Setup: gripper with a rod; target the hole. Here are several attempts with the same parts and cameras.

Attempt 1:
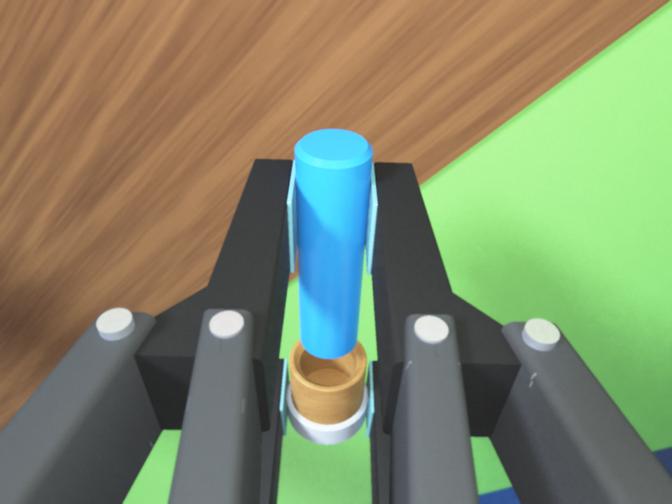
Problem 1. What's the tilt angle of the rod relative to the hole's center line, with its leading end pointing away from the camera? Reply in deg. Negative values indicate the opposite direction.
0
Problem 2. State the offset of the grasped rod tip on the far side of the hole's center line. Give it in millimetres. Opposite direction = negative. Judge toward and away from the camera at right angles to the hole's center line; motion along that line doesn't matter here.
0.0
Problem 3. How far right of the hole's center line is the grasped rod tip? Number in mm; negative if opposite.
0.0
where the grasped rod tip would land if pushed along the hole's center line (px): [328, 357]

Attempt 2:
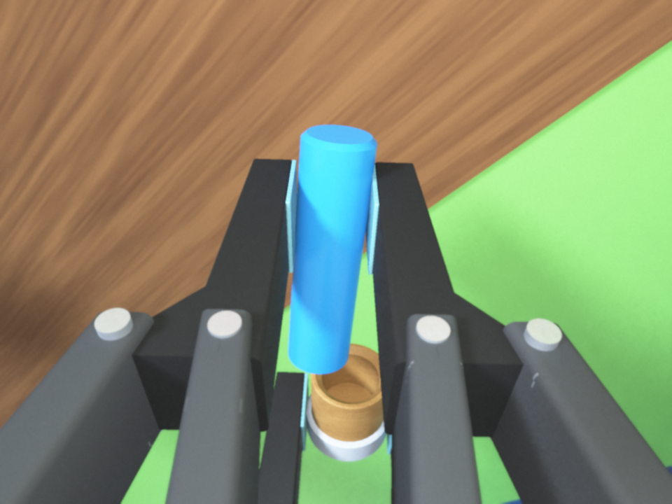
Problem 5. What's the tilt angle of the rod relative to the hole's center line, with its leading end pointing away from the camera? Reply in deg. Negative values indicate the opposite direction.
-10
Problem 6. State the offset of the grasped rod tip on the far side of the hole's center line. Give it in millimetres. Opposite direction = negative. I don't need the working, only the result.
-3.2
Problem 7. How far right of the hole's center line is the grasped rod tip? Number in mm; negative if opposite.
-9.1
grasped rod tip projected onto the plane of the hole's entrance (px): [318, 381]

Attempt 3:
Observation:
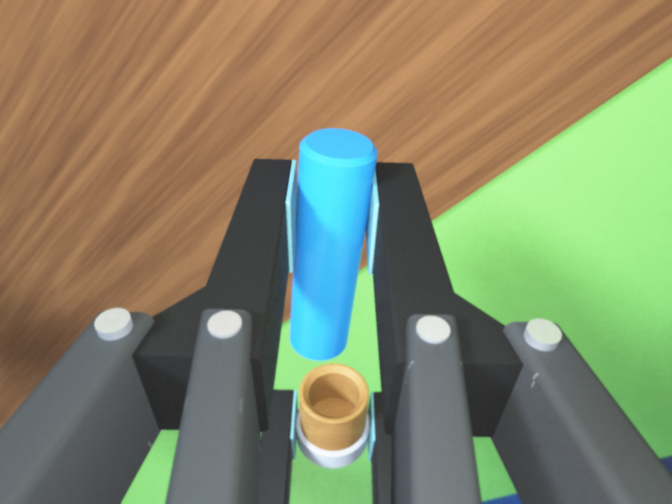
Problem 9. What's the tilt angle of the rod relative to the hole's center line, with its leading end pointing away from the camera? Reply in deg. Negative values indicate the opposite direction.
-1
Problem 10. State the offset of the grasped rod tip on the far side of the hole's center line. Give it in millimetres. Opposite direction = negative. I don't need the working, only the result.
-4.2
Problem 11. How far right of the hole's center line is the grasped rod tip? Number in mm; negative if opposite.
-5.0
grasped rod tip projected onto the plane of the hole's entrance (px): [318, 402]
